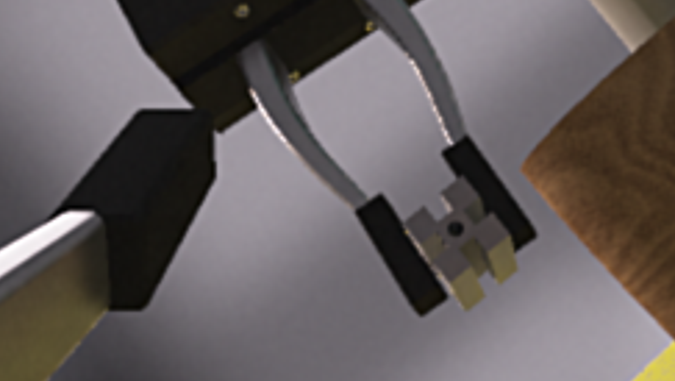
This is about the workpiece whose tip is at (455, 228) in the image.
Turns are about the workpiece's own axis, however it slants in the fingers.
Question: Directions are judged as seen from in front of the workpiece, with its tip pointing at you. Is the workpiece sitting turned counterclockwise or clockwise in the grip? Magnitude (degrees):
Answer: 4.8° counterclockwise
